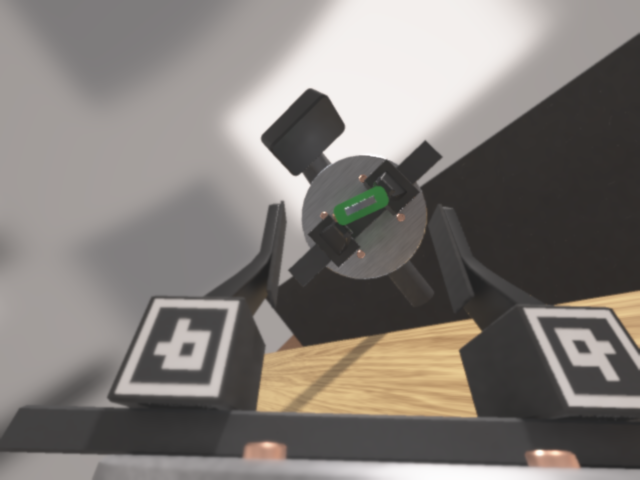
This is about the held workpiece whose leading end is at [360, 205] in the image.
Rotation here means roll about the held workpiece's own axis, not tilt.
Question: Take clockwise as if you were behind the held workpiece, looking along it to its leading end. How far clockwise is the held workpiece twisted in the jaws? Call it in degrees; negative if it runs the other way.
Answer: -19
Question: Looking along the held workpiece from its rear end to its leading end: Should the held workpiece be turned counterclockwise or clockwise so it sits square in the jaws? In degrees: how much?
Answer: Clockwise, 19 degrees
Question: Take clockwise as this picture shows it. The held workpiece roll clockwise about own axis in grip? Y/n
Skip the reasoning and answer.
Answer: Yes
